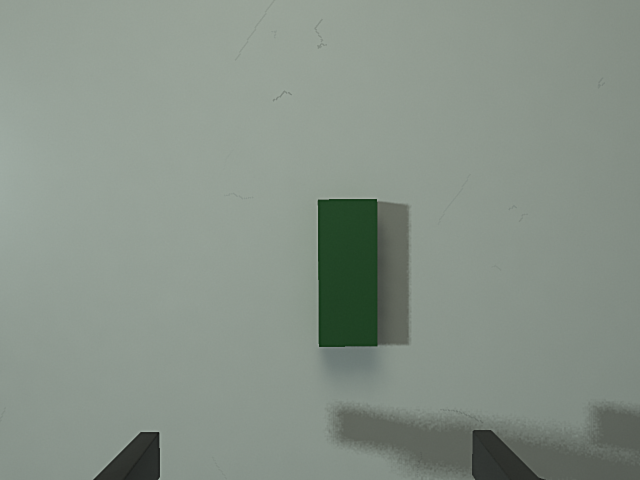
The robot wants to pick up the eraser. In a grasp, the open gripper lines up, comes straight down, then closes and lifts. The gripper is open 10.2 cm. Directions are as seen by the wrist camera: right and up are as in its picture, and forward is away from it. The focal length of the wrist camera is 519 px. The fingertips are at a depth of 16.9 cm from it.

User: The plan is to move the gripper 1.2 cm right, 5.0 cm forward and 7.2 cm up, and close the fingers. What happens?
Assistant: It's held firmly, and lifts cleanly.
